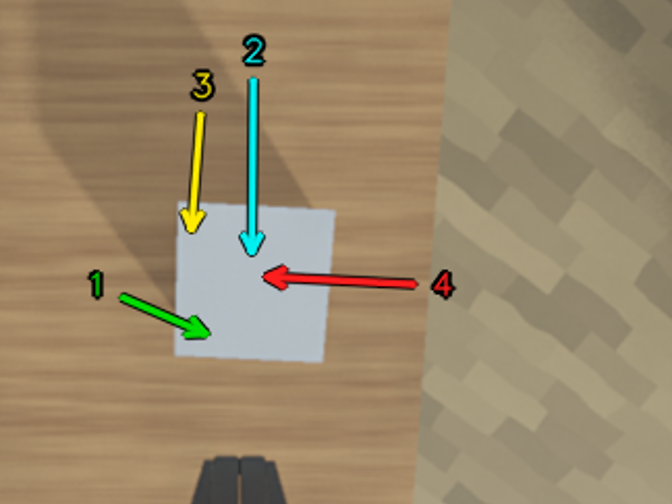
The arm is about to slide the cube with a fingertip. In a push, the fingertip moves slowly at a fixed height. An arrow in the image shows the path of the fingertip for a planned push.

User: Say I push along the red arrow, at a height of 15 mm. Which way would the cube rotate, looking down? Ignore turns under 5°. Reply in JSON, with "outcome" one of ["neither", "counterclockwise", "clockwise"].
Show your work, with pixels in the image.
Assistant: The push goes from (413, 284) to (267, 276).
In the image, it goes mostly left.
The center of mass is at (251, 277).
The push's line passes through the center of mass.
Pushing left, through the center of mass, slides it with almost no turn.
Answer: {"outcome": "neither"}
